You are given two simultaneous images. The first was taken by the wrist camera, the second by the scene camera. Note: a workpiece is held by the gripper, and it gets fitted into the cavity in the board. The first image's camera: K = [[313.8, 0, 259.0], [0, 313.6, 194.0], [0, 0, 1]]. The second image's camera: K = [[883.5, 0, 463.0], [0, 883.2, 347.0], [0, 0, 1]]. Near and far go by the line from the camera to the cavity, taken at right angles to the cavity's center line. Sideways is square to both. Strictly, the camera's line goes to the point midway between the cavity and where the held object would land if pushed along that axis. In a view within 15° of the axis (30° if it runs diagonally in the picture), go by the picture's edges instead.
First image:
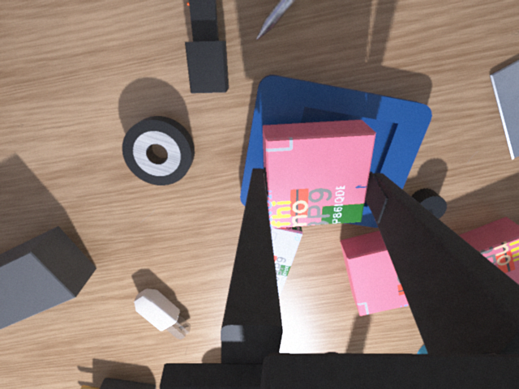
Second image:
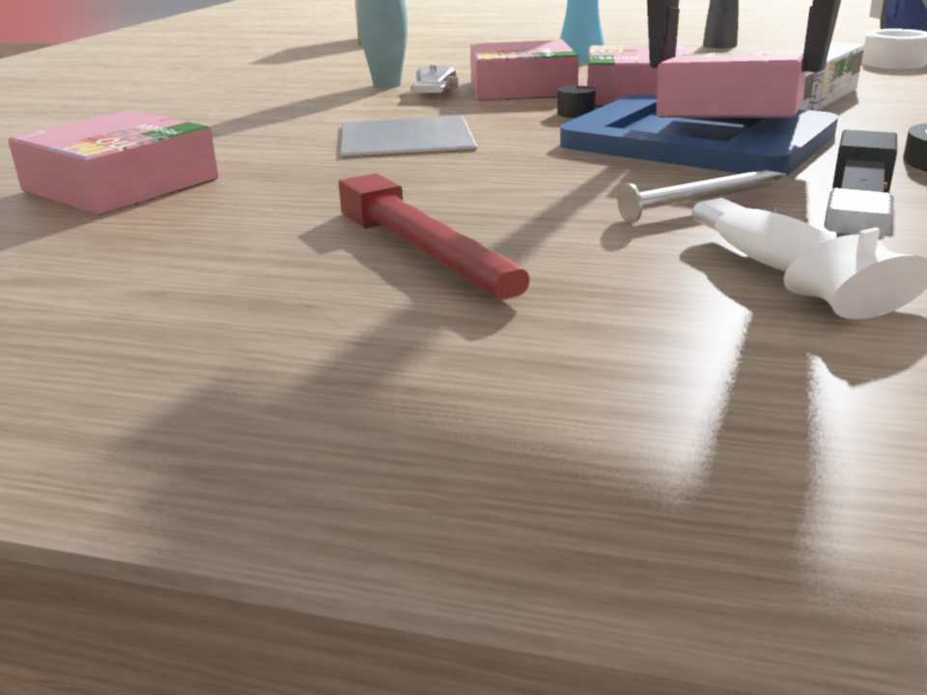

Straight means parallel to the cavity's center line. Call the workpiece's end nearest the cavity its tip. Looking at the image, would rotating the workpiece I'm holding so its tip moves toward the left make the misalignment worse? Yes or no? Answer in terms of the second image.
No

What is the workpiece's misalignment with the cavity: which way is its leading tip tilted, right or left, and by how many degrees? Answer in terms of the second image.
Right, 3 degrees

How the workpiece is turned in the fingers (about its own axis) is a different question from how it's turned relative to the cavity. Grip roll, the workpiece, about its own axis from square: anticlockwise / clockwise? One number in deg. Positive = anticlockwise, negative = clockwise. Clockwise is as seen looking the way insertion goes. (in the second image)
5

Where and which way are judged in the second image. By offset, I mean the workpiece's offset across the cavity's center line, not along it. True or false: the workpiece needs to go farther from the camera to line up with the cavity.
True

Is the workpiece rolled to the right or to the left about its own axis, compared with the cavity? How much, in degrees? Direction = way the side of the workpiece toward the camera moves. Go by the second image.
12° right

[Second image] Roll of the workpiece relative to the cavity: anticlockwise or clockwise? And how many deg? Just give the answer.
12° anticlockwise

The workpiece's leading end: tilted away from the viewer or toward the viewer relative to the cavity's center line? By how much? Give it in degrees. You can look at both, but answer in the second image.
6° toward

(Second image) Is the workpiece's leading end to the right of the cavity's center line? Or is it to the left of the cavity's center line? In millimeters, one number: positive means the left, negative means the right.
-16

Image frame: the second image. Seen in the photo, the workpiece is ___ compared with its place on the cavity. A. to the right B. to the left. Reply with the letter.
A
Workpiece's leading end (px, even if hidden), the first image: (309, 166)
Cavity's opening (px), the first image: (338, 160)
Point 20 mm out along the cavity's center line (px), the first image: (347, 174)
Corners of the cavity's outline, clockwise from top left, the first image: (304, 106), (398, 123), (367, 207), (284, 194)
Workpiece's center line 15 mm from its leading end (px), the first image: (315, 180)
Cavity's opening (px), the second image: (688, 120)
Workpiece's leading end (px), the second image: (732, 109)
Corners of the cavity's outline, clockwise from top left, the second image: (603, 126), (655, 101), (771, 113), (727, 141)
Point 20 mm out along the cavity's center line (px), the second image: (693, 68)
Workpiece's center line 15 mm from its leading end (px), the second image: (734, 70)
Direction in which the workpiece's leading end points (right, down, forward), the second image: [0.05, 0.93, 0.36]
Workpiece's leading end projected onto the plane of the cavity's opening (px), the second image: (730, 122)
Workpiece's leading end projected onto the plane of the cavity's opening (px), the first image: (308, 163)

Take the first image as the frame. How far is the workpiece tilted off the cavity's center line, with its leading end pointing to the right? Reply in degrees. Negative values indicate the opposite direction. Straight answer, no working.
-1
